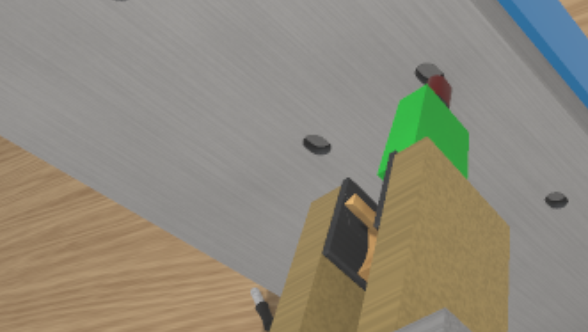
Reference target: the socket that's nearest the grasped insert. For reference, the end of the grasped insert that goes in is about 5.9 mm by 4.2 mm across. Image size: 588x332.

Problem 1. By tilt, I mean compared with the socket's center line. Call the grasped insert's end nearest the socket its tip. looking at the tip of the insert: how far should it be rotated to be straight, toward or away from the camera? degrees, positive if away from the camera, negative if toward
-7.8°

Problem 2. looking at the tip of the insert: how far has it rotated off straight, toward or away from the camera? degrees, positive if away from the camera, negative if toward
+7.8°

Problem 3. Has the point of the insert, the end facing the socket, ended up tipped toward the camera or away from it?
Away from it

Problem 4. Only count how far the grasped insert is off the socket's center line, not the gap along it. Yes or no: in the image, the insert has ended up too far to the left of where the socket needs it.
No

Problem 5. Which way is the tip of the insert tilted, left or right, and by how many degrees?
Right, 7.0 degrees

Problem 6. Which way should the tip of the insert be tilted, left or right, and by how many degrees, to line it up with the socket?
Left, 7.0 degrees

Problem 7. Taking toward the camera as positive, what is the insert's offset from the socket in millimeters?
-2 mm
